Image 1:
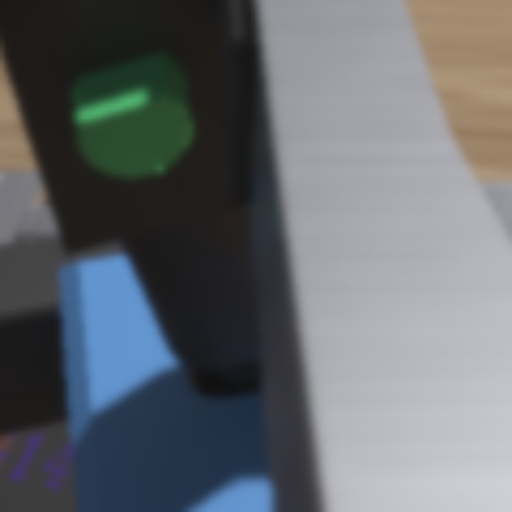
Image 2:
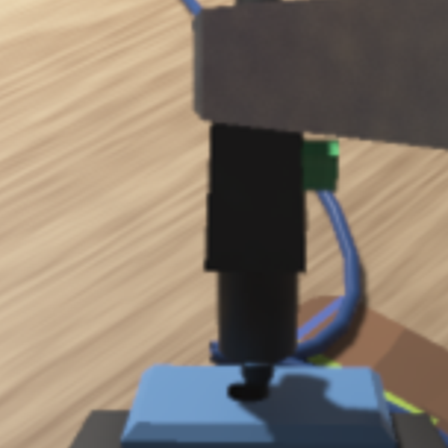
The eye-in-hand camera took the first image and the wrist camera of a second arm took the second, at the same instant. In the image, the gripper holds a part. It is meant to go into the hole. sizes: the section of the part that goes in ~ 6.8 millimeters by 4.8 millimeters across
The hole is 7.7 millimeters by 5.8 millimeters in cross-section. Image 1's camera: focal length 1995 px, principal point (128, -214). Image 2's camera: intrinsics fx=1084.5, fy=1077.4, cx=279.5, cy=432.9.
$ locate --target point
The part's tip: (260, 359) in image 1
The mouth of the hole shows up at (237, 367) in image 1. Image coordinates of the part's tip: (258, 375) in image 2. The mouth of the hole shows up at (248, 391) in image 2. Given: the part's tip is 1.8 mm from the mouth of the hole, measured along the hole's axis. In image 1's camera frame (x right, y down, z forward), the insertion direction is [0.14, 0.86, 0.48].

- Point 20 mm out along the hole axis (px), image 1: (206, 164)
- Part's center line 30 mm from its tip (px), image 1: (134, 57)
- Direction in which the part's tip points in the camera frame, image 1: [0.32, 0.82, 0.47]
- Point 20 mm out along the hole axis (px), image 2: (248, 253)
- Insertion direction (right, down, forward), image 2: [-0.02, 0.91, 0.41]
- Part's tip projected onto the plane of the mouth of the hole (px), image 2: (257, 387)
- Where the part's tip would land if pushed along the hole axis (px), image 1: (262, 376)
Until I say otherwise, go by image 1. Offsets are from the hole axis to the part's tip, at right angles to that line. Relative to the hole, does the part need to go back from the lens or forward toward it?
Back from the lens, 1.3 mm.
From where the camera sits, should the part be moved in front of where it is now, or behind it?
behind
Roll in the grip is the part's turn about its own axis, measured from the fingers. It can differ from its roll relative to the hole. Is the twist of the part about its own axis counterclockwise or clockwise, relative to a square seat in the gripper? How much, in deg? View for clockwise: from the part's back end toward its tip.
Counterclockwise, 3 degrees
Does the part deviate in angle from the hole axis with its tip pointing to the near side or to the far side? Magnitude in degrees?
0 degrees
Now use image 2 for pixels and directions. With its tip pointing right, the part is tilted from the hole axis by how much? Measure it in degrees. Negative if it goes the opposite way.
0
